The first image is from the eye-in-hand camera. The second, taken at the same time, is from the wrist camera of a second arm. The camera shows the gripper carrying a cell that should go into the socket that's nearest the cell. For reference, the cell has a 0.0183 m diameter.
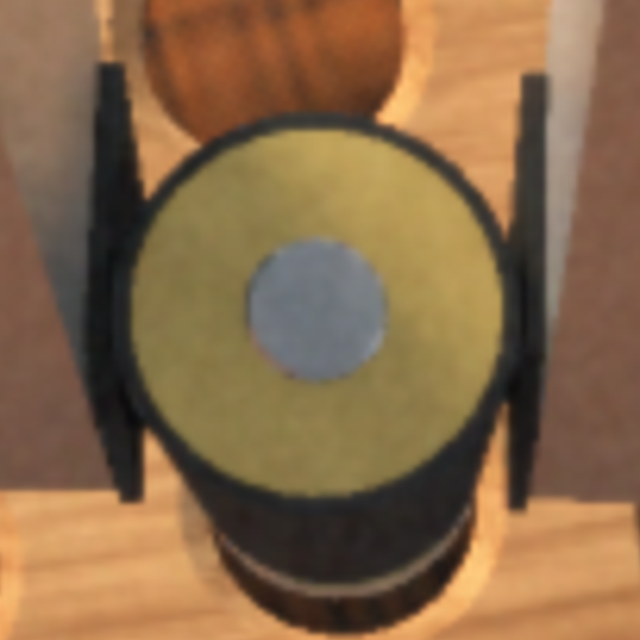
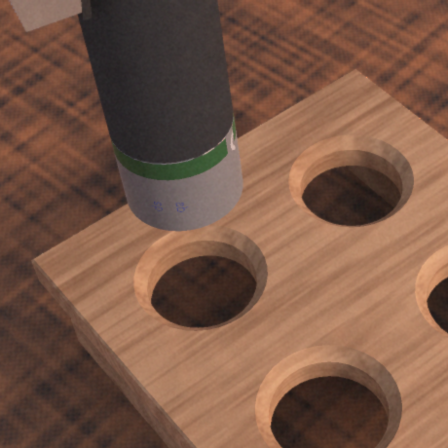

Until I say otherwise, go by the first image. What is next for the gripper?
Tilt the cell's tail end 2.1° toward the top of the picture, pivoting on its tip. Then slide it straight in.
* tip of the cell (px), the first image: [337, 456]
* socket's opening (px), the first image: [342, 500]
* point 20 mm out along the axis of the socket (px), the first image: [339, 462]
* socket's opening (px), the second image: [200, 275]
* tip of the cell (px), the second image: [185, 189]
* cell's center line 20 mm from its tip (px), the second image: [165, 90]
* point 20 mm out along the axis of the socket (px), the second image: [186, 198]
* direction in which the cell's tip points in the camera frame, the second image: [0.04, 0.63, 0.77]
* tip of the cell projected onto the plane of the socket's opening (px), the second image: [201, 275]
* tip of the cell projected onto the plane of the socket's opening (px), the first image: [341, 499]
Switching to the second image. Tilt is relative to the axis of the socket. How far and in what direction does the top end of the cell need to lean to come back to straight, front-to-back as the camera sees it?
2.1° toward the camera
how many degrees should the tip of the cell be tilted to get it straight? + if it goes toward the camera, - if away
-2.1°
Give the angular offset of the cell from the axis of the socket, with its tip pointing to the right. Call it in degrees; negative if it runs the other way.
0.5
